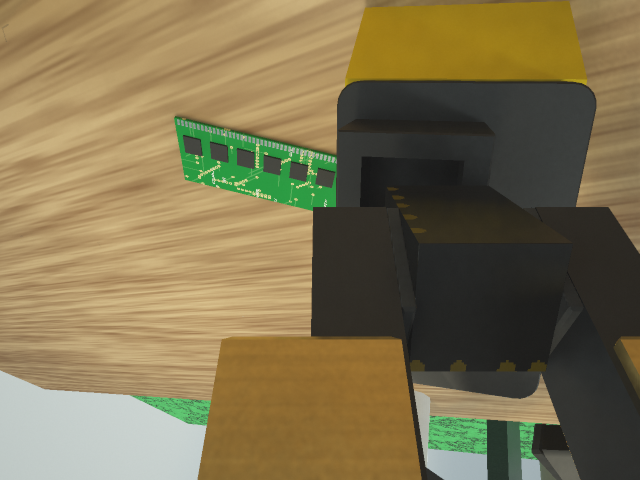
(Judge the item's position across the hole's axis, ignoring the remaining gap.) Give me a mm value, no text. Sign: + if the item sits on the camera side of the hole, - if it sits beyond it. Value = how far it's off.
-2.2
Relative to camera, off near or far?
Far
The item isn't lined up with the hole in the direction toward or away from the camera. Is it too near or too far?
Too far
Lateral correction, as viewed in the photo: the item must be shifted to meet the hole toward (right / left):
Left
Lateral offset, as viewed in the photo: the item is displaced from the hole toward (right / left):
Right
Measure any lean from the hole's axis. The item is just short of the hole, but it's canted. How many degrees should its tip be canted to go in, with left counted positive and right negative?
-14°
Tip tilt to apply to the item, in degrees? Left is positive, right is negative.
-14°
